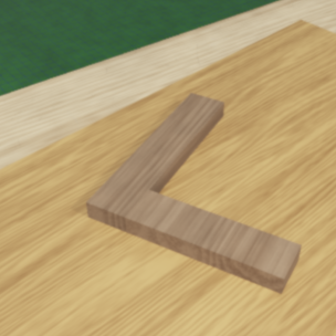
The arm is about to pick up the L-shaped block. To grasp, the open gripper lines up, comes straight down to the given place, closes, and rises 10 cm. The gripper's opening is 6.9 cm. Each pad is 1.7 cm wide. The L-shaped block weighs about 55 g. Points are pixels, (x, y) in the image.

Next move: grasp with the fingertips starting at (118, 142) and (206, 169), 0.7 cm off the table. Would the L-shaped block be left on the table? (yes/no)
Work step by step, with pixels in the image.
Way in: clear.
The fingers overlap it by 0.6 cm from their tips.
Width at the pads: 2.9 cm
Once gripped, the pads press on it head-on.
Weight: about 55 g
Center of mass: (180, 186), 3.5 cm horizontally from the middle of where it's gripped
The pads can hold that.
Answer: no
